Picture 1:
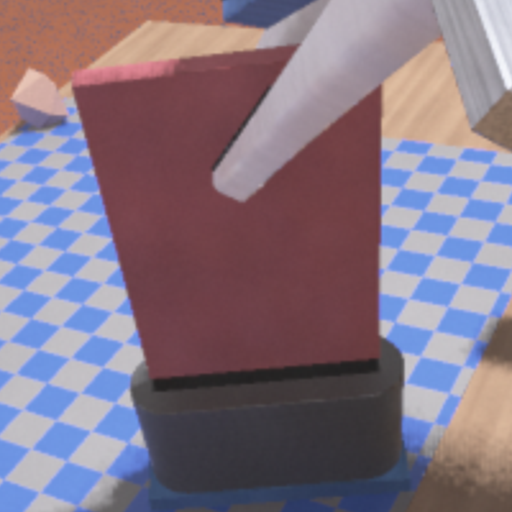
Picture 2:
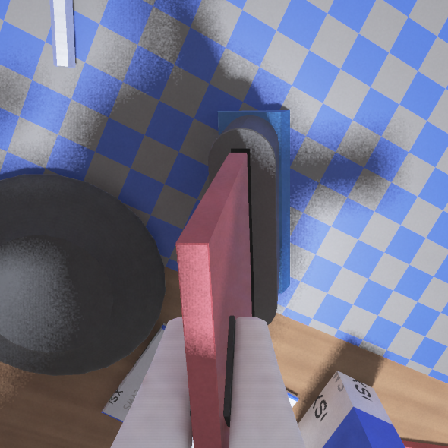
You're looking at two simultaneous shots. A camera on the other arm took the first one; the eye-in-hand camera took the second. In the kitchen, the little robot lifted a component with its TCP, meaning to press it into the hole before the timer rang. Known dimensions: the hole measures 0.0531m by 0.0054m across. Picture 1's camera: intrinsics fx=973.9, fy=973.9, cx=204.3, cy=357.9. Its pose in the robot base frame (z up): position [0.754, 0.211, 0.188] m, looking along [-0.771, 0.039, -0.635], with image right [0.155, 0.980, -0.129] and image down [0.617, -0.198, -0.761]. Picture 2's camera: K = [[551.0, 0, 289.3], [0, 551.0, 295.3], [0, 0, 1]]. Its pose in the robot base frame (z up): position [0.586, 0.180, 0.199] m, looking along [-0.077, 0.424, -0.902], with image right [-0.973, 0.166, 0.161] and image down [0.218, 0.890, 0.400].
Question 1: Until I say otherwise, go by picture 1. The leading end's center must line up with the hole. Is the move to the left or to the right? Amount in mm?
0.0 mm
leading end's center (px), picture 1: [263, 361]
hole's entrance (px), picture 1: [264, 373]
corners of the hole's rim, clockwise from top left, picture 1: [152, 374], [377, 354], [380, 372], [151, 392]
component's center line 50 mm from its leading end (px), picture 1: [241, 191]
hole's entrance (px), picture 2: [243, 238]
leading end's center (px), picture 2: [241, 243]
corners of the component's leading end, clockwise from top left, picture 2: [229, 152], [246, 152], [252, 322], [236, 322]
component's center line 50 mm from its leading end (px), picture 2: [222, 318]
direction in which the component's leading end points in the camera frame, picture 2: [0.00, -0.41, 0.91]
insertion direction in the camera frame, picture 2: [0.01, -0.41, 0.91]
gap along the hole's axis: 4.6 mm
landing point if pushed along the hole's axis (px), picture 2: [242, 238]
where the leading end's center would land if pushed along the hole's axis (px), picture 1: [264, 373]
